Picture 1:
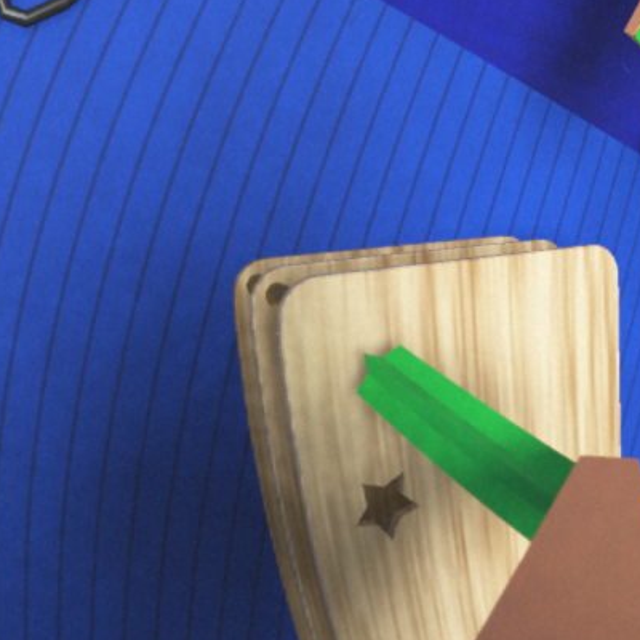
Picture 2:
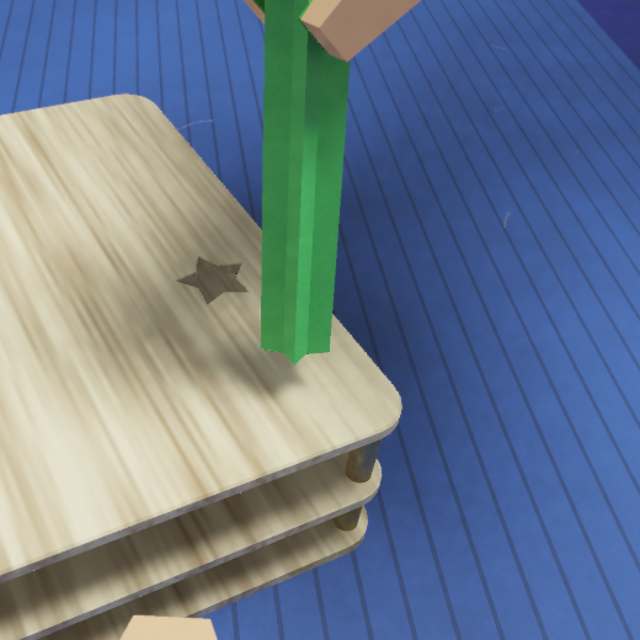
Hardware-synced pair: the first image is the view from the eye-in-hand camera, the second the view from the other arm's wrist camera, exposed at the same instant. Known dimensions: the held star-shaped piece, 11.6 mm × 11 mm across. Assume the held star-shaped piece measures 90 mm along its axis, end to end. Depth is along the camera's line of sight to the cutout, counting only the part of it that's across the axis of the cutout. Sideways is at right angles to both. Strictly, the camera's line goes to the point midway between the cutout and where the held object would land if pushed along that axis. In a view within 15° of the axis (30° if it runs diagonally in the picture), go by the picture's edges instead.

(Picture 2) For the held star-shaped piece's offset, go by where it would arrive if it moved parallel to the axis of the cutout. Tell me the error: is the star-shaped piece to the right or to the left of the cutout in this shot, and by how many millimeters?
To the right, 15.9 millimeters
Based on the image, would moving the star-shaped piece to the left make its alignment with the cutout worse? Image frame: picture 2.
No
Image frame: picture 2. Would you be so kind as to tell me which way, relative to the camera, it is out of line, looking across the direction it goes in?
Toward the camera
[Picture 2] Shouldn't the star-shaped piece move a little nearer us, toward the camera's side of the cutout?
No
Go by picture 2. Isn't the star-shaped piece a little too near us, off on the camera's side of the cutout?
Yes
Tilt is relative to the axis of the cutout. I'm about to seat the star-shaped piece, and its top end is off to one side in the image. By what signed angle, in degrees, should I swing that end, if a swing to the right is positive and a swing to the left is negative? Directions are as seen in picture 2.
5°
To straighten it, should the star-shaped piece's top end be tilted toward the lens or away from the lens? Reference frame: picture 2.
Toward the lens, 7 degrees.
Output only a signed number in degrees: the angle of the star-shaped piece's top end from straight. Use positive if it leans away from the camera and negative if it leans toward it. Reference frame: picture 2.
7
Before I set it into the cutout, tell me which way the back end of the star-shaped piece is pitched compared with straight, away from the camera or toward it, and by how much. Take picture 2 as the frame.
Away from the camera by 7°
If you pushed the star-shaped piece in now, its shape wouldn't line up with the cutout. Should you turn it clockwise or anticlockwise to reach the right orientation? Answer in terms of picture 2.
Turn it clockwise.
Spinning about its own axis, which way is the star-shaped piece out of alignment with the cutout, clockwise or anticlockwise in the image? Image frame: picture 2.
It's out anticlockwise.
